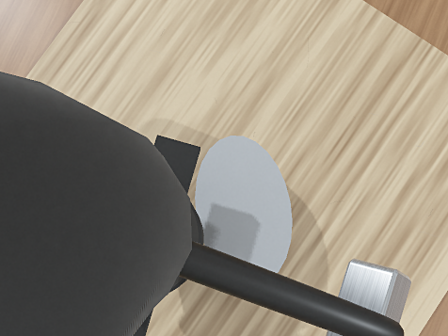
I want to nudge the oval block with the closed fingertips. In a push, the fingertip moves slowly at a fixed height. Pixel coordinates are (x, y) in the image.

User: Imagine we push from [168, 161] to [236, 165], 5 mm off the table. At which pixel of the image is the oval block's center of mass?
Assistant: [242, 212]

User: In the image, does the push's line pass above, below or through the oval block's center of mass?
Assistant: Above it

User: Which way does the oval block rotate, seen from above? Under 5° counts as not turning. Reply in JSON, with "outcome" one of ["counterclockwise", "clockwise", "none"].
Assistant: {"outcome": "clockwise"}
